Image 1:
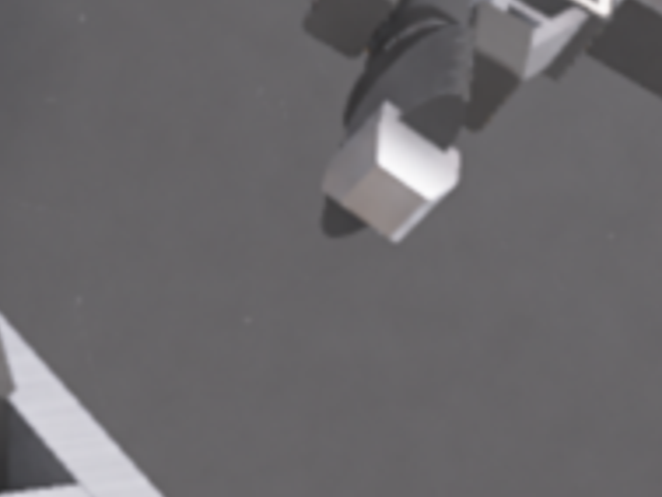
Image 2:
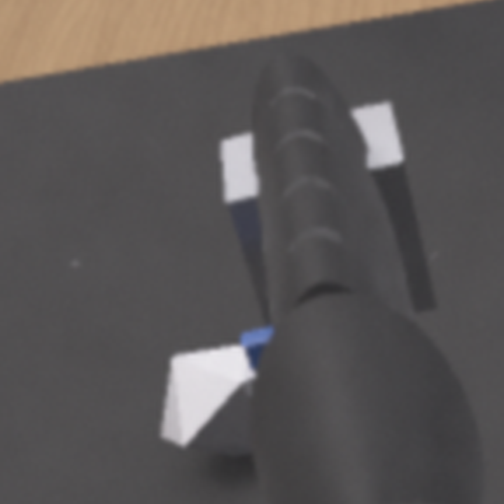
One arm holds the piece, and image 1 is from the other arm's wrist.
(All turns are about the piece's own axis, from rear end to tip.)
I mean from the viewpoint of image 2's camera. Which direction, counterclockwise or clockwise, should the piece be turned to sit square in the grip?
Clockwise
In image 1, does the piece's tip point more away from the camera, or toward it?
Toward
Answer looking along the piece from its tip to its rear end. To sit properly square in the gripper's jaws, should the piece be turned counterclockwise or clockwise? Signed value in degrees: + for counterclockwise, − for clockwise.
+5.6
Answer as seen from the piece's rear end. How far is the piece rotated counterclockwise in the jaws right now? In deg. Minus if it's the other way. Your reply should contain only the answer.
+5.6
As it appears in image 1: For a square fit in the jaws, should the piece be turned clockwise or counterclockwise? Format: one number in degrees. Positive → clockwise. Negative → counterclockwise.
-5.6
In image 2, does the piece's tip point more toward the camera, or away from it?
Away
